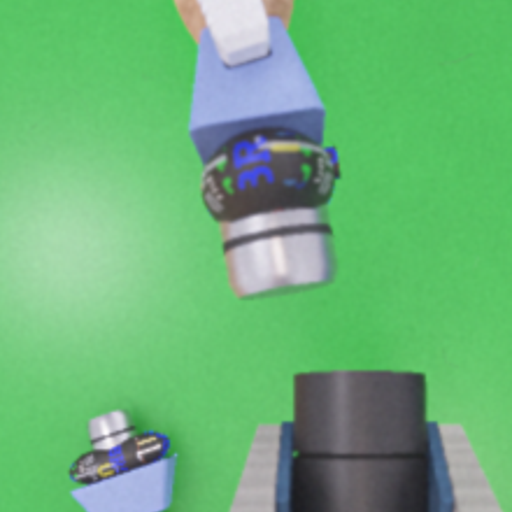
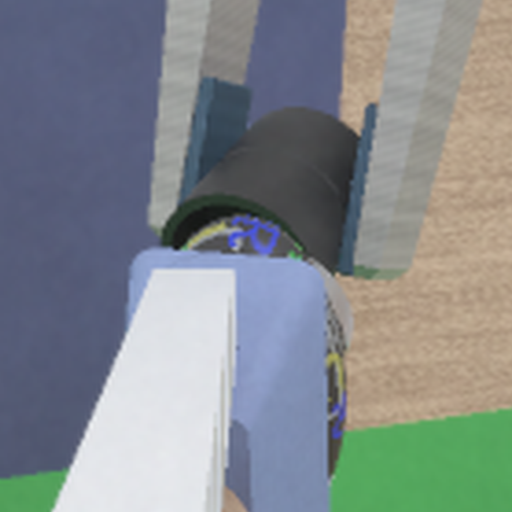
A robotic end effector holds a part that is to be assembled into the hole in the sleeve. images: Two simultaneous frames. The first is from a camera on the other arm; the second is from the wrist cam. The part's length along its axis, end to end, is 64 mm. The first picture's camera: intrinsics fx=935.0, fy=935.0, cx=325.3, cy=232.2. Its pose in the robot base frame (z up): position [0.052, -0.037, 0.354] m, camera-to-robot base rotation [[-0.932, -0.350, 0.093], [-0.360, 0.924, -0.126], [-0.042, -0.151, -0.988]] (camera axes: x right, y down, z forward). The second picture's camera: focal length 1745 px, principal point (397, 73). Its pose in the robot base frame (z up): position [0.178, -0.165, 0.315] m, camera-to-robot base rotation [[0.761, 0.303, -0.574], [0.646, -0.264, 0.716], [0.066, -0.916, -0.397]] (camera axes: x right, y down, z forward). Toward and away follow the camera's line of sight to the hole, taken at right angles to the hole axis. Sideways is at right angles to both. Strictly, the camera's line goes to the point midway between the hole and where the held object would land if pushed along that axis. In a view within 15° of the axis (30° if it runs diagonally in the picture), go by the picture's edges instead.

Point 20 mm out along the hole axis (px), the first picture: (358, 244)
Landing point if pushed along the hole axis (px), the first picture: (285, 372)
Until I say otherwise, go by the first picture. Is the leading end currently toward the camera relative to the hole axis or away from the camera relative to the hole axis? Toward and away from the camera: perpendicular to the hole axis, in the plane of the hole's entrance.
Toward
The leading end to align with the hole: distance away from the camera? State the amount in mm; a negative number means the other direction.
4.6
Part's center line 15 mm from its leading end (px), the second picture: (249, 382)
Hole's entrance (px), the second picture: (236, 268)
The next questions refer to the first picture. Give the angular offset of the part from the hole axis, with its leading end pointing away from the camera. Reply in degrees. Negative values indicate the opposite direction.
3.7
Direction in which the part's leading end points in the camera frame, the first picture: [0.18, 0.97, -0.15]
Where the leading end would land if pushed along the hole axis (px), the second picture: (322, 252)
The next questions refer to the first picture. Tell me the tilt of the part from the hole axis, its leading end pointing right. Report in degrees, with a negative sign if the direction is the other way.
10.1
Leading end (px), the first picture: (286, 290)
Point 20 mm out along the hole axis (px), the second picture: (160, 363)
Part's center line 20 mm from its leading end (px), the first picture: (264, 161)
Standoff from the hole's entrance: 12.1 mm
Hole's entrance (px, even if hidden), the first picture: (359, 374)
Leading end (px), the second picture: (281, 308)
